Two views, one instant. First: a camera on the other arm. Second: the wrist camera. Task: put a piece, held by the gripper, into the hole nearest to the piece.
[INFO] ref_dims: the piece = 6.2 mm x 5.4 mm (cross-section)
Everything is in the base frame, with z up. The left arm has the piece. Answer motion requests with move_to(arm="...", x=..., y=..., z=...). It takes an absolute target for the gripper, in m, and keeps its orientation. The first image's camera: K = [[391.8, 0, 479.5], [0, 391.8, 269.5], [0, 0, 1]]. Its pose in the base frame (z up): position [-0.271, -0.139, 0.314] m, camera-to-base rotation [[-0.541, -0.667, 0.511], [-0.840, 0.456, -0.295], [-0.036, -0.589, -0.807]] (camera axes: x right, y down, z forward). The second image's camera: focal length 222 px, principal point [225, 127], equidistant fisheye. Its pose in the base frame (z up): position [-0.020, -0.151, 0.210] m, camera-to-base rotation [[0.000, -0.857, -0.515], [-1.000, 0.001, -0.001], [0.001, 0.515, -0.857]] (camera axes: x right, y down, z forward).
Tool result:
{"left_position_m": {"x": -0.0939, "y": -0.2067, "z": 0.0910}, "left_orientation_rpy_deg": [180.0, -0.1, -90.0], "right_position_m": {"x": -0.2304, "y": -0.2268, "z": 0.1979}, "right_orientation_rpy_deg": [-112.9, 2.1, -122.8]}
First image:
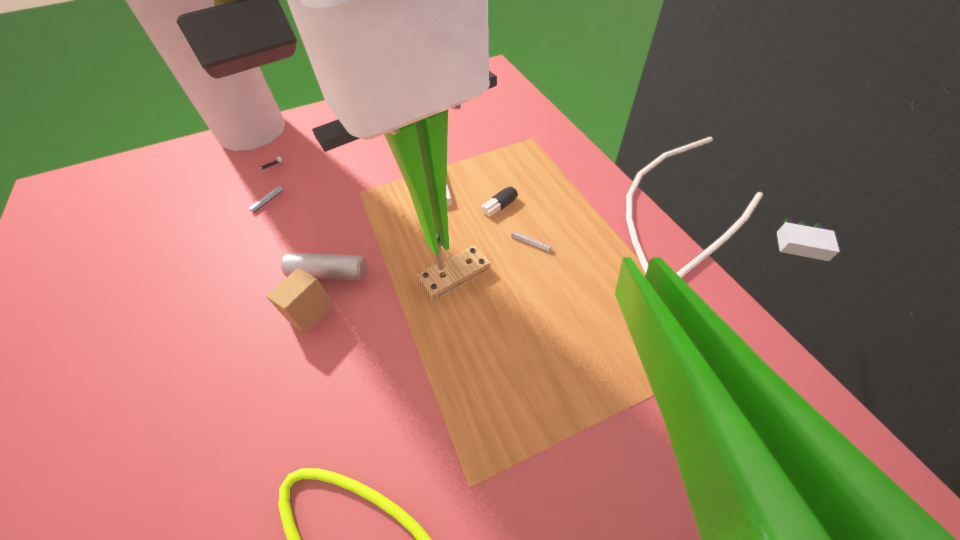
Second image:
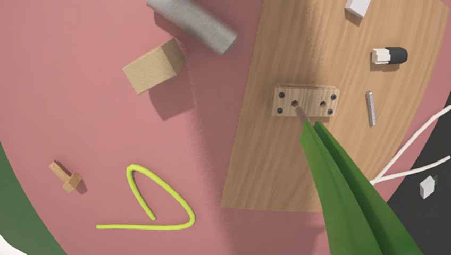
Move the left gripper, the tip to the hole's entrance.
move_to(arm="left", x=-0.0939, y=-0.2067, z=0.0806)
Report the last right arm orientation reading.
[-112.9, 2.1, -122.8]
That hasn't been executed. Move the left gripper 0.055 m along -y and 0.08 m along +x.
move_to(arm="left", x=-0.0139, y=-0.2617, z=0.0910)
